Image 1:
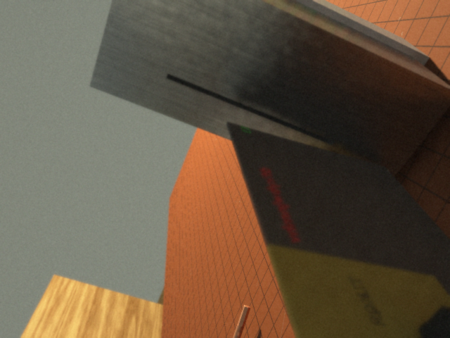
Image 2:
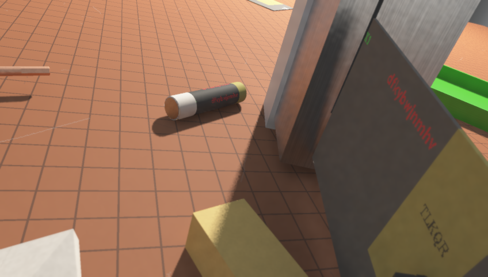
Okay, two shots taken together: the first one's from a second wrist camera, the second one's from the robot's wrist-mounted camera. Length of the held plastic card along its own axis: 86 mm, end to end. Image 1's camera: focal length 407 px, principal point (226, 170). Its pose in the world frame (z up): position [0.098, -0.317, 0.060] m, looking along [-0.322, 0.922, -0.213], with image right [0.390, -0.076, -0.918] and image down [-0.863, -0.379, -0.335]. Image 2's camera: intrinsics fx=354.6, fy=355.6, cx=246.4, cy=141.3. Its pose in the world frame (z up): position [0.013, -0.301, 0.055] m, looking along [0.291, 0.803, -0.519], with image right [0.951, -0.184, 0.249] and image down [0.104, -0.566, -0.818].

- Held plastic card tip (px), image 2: (339, 97)

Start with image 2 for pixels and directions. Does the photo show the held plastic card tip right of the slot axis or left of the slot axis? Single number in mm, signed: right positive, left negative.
-6.5

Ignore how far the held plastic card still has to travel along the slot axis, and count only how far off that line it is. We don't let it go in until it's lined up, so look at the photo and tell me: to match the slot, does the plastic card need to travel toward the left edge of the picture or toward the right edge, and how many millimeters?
Toward the right edge, 6.5 mm
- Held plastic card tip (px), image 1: (310, 146)

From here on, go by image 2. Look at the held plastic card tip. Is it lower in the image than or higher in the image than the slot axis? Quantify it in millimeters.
Lower, 18.0 mm

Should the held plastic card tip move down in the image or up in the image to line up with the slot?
Up
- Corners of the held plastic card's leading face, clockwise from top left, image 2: (371, 22), (374, 23), (315, 154), (313, 154)
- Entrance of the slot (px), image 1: (254, 111)
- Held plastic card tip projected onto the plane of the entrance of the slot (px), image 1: (307, 138)
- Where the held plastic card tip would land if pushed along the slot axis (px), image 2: (336, 91)

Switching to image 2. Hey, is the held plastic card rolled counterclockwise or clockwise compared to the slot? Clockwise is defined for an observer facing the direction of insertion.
Counterclockwise
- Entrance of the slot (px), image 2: (364, 38)
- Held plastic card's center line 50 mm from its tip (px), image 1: (391, 269)
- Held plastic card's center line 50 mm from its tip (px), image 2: (389, 222)
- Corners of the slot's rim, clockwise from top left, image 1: (170, 74), (332, 140), (330, 144), (169, 79)
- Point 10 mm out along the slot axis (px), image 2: (374, 48)

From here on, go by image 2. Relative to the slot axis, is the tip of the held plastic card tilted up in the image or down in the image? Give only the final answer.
Up

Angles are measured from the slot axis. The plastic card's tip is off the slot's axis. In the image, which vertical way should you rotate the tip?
Down
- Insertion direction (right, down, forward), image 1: [0.00, -0.54, 0.84]
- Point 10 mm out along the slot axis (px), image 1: (256, 126)
